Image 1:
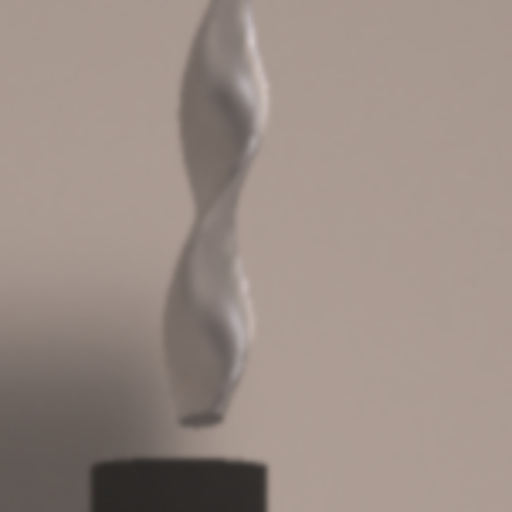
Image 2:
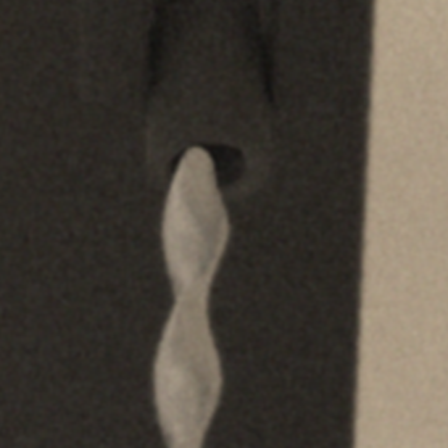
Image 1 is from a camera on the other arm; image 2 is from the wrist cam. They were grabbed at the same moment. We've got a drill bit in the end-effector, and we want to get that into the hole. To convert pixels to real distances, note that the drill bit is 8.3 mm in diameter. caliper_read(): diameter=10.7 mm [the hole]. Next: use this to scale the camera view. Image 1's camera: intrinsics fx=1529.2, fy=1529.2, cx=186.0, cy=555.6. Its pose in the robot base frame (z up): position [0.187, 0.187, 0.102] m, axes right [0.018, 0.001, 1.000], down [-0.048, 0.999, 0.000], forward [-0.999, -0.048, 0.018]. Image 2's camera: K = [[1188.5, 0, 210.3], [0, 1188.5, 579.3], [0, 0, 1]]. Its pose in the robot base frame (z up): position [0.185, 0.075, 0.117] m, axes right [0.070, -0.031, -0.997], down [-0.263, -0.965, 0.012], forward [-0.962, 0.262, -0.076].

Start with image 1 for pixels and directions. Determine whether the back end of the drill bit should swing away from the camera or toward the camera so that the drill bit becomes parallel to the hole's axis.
toward
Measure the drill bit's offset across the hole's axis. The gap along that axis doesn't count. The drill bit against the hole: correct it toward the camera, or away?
away
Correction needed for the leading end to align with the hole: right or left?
left
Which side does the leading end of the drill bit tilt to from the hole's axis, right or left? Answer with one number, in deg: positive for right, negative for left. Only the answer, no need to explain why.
-4
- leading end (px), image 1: x=201, y=420
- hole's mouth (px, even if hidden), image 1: x=179, y=467
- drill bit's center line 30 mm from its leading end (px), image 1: x=223, y=102
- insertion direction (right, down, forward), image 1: [0.00, 1.00, -0.05]
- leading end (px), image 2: x=199, y=165
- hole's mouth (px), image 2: x=209, y=170
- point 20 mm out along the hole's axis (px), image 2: x=213, y=301
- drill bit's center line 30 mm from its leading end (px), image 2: x=187, y=379
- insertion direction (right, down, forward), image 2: [-0.03, -0.96, 0.26]
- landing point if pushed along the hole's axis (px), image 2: x=198, y=141
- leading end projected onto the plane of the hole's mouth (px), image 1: x=201, y=459
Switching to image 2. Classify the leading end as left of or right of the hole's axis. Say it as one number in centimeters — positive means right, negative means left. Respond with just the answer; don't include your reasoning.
-0.1
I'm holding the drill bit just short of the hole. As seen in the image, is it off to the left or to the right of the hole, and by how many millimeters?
To the left, 1 mm
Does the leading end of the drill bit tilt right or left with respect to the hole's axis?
right
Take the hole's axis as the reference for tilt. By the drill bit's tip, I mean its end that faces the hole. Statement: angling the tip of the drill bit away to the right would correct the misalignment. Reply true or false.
false
